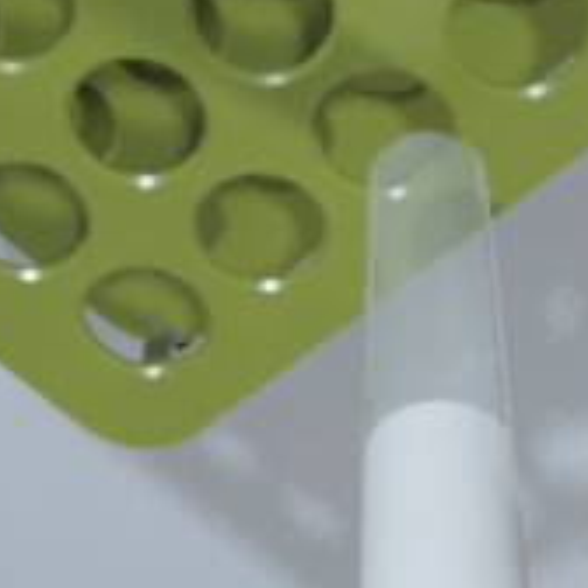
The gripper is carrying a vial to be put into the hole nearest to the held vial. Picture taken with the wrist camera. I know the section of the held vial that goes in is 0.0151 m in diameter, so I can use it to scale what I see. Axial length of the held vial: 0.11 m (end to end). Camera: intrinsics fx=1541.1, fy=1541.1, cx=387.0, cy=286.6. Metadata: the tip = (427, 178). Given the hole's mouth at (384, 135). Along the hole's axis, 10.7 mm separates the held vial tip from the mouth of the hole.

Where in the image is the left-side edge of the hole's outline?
(317, 136)
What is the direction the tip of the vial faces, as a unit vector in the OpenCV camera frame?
[0.00, -0.57, 0.82]
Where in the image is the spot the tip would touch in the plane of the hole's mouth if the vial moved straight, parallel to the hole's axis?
(425, 137)
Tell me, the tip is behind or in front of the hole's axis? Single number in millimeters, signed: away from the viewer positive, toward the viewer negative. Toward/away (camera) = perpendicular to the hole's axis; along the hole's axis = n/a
0.5
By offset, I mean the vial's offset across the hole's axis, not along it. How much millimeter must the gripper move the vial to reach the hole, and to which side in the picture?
5.5 mm to the left
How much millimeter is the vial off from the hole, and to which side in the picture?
5.5 mm to the right
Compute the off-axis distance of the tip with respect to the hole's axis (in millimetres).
5.6 mm
